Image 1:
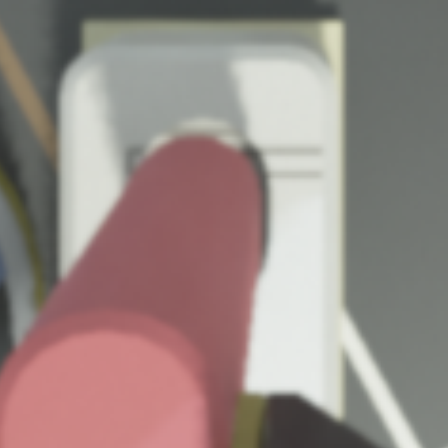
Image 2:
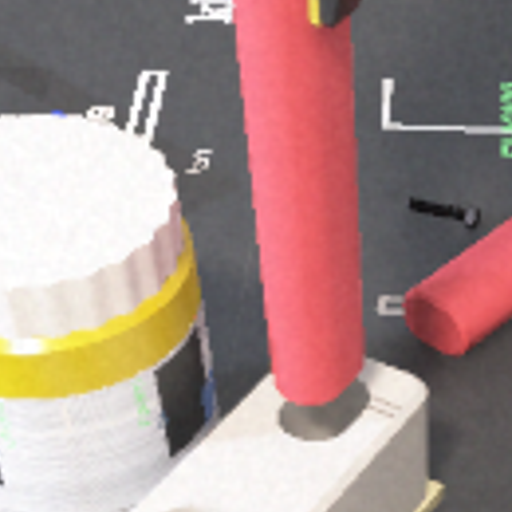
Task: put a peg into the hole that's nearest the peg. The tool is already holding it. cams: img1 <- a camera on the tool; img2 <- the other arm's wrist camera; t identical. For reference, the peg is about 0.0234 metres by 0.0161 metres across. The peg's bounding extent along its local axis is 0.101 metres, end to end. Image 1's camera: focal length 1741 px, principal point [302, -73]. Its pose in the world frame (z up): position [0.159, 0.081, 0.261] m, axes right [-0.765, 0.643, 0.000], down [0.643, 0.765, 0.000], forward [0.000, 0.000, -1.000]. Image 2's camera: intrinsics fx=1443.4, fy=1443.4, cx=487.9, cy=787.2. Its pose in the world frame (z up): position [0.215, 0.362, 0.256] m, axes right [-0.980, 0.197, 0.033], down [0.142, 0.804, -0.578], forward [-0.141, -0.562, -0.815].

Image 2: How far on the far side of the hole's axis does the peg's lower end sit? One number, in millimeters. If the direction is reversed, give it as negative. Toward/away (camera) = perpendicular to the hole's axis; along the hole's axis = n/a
+0.2

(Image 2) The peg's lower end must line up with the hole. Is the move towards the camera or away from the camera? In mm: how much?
0.2 mm towards

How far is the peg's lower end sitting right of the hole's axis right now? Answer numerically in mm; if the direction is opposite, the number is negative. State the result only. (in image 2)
-0.4

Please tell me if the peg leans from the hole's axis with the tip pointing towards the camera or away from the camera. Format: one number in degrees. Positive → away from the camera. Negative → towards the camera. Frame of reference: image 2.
0

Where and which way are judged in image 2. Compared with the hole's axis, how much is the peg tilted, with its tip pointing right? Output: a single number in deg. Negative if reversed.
0

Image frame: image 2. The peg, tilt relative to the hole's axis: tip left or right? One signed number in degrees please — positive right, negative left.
0

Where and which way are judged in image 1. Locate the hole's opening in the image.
[203, 215]

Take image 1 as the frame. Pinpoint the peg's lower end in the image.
[195, 227]

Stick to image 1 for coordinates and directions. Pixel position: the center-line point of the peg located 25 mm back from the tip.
[182, 267]

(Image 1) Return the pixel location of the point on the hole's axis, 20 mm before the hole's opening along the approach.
[193, 243]

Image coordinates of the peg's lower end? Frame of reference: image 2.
[319, 375]

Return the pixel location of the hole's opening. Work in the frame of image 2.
[324, 406]

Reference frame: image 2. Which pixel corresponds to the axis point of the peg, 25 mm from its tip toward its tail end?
[312, 278]

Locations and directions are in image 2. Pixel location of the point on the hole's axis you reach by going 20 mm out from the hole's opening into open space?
[318, 333]

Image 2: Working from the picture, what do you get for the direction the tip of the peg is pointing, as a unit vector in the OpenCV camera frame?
[-0.04, 0.58, 0.82]

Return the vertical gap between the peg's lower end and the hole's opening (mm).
8.7

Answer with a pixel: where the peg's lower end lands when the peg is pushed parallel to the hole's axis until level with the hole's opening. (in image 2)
[322, 406]

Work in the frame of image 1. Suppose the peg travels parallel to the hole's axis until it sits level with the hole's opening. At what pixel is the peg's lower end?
[199, 216]
